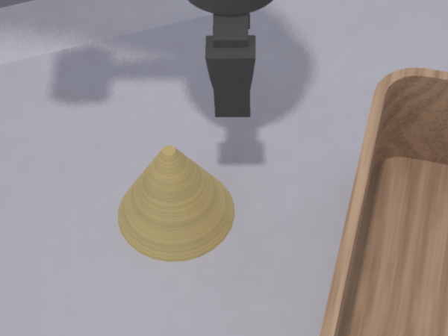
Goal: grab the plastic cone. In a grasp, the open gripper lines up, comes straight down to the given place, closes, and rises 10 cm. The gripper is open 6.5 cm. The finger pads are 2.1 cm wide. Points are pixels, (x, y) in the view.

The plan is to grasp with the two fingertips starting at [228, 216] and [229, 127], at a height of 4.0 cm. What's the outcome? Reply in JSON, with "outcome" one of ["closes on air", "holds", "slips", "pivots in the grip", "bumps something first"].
{"outcome": "closes on air"}
